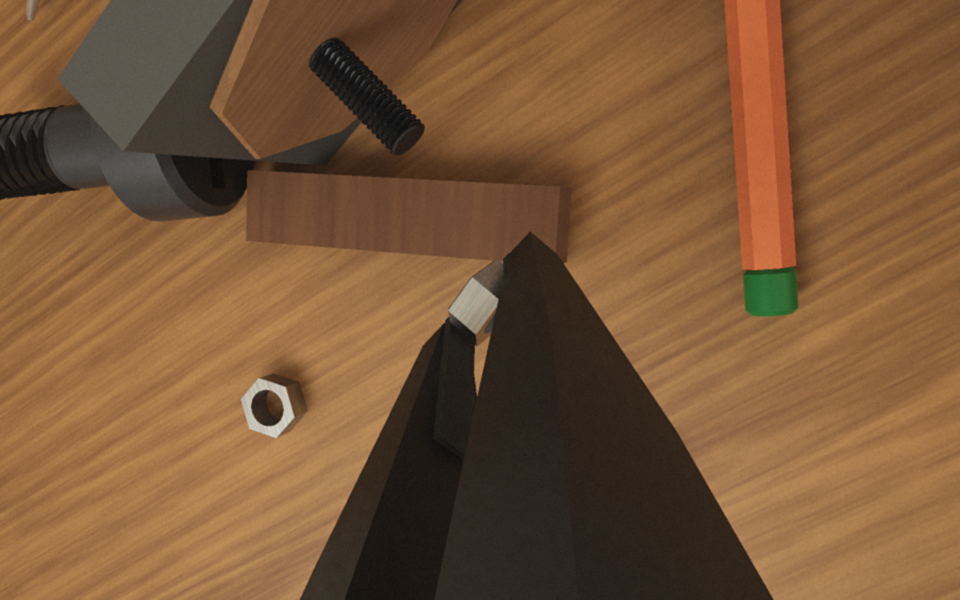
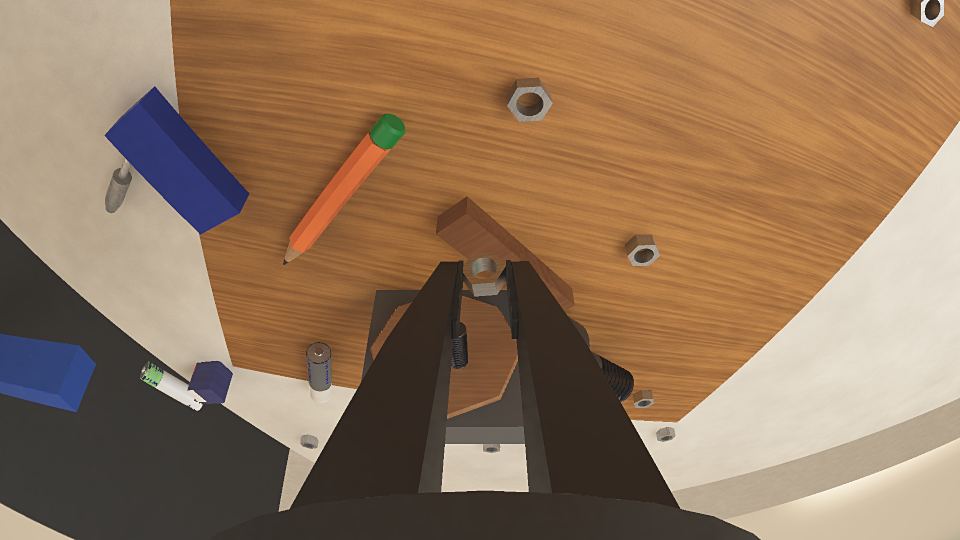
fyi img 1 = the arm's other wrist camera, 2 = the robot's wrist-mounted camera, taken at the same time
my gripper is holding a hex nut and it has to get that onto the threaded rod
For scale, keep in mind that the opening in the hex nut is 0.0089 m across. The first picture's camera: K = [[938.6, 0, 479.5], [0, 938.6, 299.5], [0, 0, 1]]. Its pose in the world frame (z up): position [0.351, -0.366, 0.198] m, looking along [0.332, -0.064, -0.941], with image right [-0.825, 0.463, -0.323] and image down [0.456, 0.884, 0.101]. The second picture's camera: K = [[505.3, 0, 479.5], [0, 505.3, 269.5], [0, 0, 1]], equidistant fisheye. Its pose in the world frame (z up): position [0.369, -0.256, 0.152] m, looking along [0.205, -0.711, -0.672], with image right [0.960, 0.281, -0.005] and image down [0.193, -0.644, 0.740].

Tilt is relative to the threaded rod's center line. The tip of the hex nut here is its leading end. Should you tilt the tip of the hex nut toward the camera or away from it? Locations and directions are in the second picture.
toward
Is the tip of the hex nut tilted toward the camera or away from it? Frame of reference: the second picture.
away
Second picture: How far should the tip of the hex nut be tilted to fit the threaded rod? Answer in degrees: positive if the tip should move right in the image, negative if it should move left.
-7°
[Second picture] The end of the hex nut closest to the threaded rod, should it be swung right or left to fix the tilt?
It should be swung left.
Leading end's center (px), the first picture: [472, 290]
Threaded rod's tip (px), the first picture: [409, 140]
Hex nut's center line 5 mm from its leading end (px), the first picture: [493, 308]
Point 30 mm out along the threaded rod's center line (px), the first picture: [525, 259]
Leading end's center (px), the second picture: [485, 280]
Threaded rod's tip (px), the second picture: [456, 329]
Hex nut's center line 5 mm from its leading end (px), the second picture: [483, 271]
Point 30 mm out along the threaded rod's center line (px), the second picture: [452, 276]
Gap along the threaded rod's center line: 27 mm
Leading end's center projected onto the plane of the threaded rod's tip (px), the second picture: [485, 327]
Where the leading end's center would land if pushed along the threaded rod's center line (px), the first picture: [372, 186]
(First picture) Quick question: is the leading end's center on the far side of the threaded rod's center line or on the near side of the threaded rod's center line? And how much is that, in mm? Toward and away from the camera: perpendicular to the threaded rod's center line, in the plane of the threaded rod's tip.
Far side, 4 mm
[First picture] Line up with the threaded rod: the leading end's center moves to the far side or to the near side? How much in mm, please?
Near side, 4 mm
